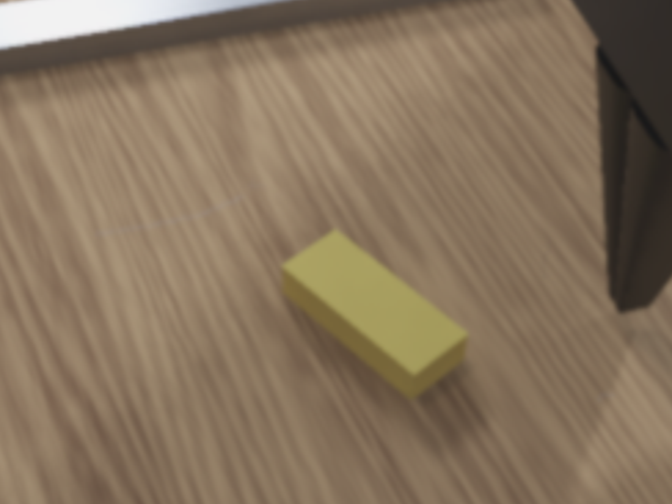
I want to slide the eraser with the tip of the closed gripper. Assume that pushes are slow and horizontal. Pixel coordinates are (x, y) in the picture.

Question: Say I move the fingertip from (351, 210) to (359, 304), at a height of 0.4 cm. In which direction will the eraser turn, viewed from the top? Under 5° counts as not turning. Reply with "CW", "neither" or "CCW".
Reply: CCW
